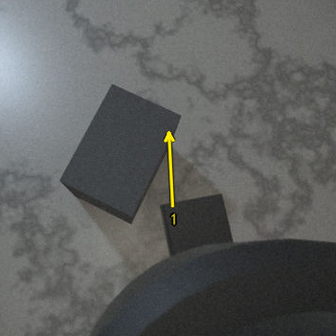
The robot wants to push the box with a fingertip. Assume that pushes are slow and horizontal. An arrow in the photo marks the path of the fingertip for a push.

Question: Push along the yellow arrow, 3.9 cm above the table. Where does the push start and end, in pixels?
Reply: From [172, 206] to [169, 133]

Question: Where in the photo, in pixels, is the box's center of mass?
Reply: [122, 160]

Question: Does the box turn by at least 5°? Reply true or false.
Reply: true
